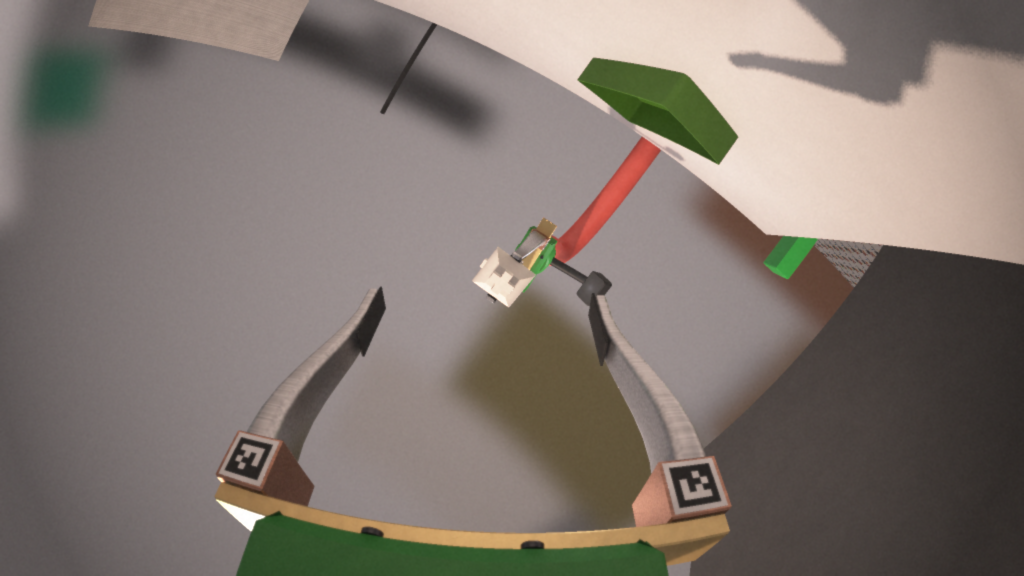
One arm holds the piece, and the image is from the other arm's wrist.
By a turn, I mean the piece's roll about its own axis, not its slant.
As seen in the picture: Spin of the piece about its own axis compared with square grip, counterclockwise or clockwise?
clockwise

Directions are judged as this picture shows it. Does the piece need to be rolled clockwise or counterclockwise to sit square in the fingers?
counterclockwise
